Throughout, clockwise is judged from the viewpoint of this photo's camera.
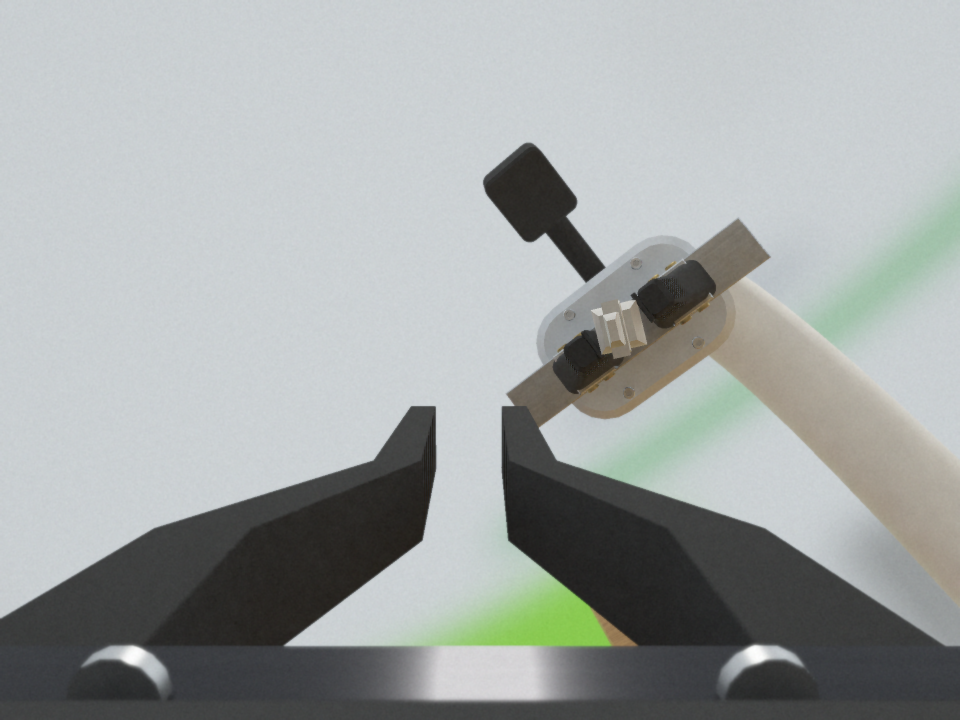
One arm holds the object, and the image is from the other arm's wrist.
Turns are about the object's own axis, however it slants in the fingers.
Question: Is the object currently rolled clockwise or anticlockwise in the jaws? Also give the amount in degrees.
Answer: 24 degrees clockwise

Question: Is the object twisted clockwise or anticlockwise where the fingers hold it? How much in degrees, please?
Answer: 24 degrees clockwise
